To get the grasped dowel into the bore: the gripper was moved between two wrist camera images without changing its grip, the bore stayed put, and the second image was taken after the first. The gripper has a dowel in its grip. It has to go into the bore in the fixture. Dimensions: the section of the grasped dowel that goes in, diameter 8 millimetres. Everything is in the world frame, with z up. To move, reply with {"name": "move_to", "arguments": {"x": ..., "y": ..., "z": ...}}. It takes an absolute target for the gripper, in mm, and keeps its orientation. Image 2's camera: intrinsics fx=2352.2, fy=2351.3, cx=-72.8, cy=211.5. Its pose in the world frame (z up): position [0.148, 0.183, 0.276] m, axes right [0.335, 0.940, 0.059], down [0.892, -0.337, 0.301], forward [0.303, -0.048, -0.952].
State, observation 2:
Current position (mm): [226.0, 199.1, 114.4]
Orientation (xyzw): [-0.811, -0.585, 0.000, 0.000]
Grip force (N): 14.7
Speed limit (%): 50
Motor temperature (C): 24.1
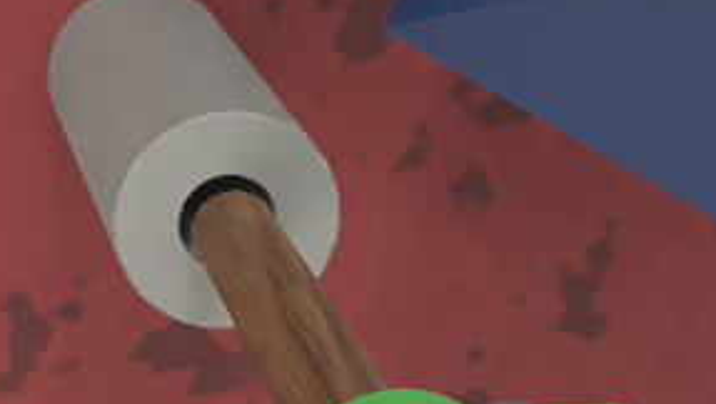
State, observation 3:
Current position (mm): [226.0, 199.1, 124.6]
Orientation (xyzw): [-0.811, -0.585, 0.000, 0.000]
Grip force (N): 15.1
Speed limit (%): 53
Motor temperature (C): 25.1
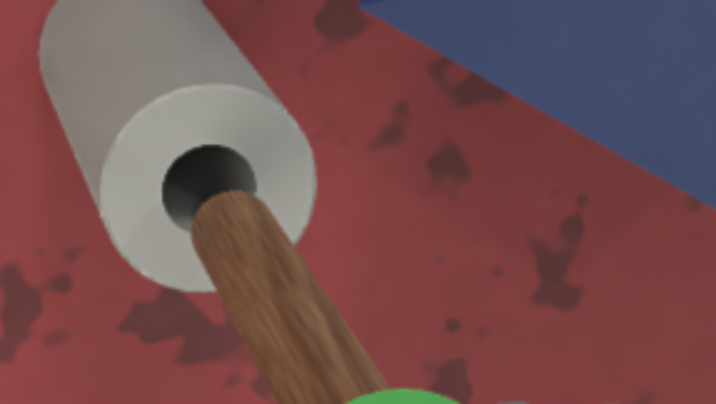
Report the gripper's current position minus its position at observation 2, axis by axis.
[0.0, 0.0, 10.2]

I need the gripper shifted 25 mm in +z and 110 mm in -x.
{"name": "move_to", "arguments": {"x": 116.0, "y": 199.1, "z": 149.6}}
